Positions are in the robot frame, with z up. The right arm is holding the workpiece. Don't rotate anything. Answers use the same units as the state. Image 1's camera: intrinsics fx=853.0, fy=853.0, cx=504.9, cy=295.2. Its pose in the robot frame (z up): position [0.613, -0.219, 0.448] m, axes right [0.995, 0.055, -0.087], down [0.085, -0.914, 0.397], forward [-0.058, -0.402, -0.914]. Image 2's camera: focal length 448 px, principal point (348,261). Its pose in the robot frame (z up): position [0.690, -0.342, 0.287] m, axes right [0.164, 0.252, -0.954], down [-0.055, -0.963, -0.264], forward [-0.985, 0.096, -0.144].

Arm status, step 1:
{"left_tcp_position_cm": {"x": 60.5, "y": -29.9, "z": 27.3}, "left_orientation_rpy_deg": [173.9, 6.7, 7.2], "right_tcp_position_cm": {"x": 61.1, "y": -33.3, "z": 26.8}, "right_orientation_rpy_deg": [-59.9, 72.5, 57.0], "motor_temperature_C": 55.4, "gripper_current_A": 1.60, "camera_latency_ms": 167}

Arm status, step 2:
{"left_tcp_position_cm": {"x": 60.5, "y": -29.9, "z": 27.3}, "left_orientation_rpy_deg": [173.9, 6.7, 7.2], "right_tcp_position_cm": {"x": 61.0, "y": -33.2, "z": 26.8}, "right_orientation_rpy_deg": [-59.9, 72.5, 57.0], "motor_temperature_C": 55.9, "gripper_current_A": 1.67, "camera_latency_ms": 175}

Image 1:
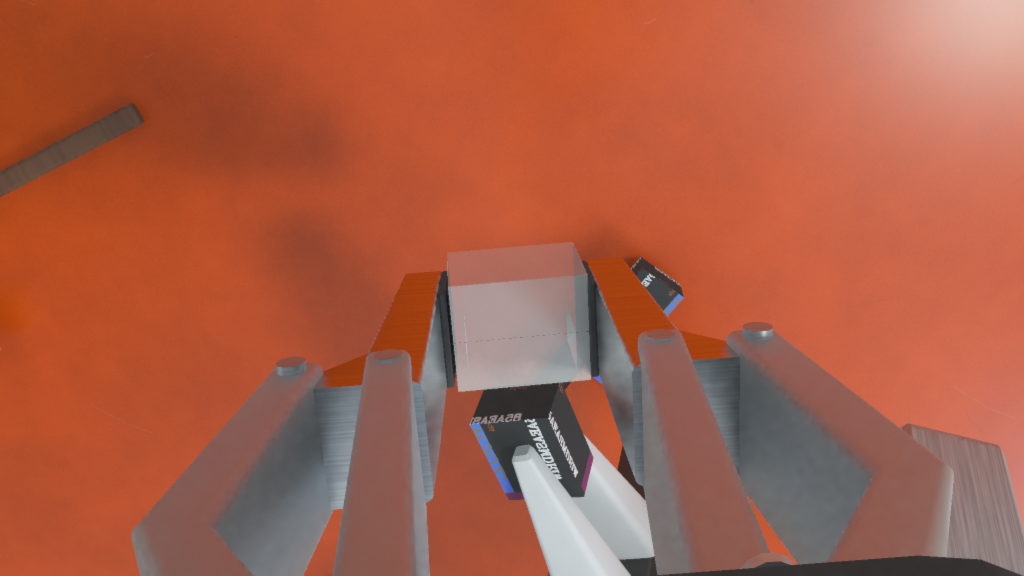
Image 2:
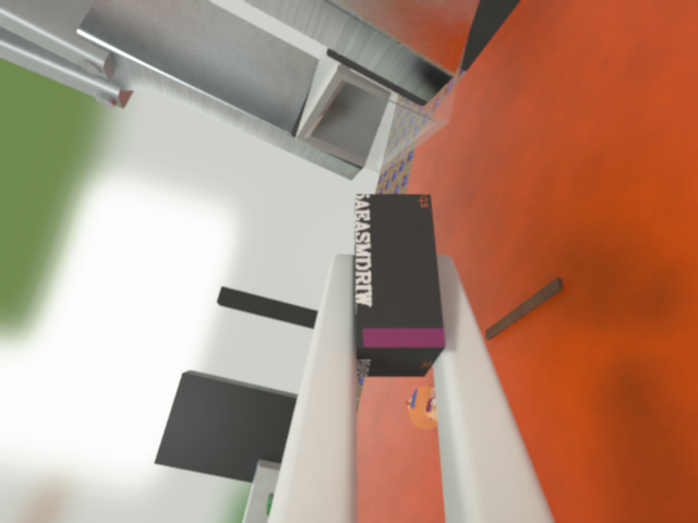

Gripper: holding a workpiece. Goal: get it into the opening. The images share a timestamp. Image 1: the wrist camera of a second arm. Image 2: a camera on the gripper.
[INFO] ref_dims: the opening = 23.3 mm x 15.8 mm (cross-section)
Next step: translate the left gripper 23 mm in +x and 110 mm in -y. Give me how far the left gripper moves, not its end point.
{"x": 2.3, "y": -11.0, "z": 0.0}

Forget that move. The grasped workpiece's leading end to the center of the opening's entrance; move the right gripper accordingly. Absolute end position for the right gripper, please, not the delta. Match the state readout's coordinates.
{"x": 61.1, "y": -31.6, "z": 27.8}
